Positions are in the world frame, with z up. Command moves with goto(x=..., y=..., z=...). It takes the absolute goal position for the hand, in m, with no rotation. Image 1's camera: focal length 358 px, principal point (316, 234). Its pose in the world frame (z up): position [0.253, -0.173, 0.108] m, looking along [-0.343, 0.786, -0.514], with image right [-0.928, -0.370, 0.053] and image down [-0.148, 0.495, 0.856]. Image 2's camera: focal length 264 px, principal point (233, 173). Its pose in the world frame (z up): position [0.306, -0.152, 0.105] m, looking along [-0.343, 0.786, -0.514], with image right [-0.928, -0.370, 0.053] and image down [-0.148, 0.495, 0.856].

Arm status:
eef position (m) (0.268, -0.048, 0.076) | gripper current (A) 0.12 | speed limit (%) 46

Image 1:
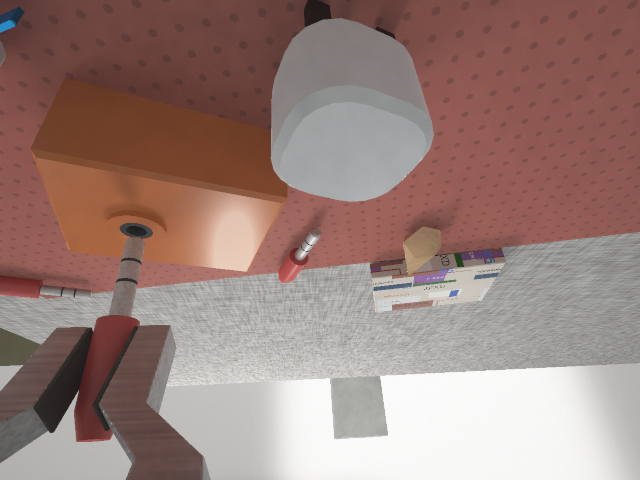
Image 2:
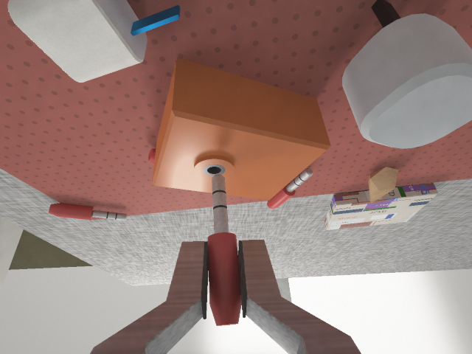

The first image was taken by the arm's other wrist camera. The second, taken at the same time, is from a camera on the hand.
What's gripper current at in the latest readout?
0.12 A
